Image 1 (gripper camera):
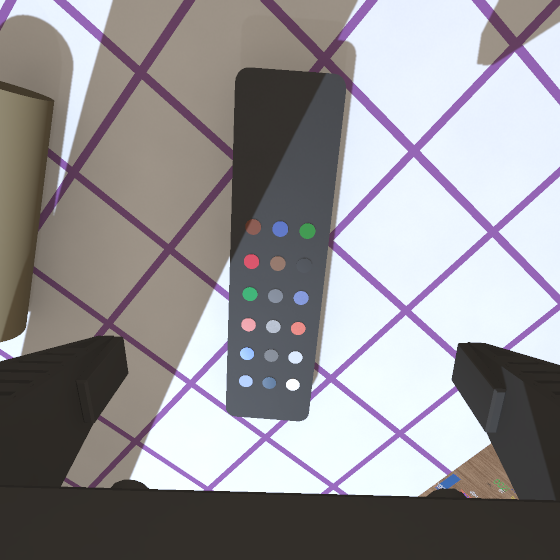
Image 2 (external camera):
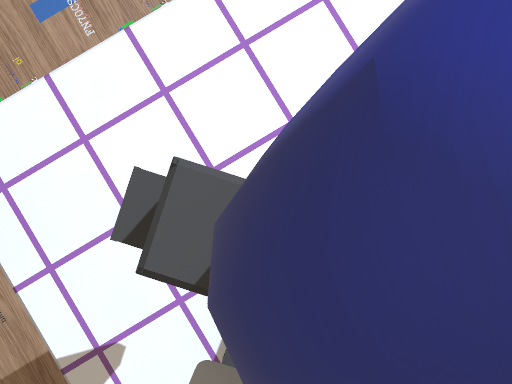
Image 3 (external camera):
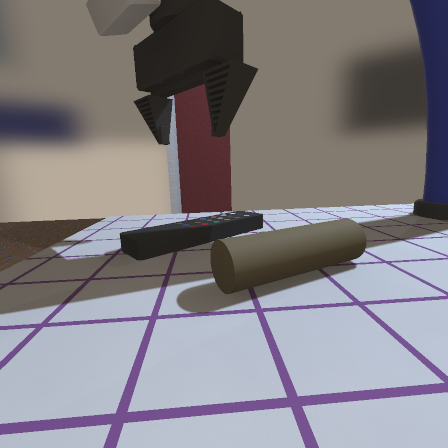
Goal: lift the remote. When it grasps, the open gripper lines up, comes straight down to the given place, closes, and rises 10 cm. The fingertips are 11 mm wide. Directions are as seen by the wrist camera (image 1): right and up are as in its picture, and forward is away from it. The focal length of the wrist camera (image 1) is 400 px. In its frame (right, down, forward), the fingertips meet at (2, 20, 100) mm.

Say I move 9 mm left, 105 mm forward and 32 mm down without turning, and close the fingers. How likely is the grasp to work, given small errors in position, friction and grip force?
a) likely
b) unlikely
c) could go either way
c

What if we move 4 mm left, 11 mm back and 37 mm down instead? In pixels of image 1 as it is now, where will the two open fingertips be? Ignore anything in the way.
(91, 529) and (458, 540)

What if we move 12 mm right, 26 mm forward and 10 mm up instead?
(196, 309) and (457, 314)
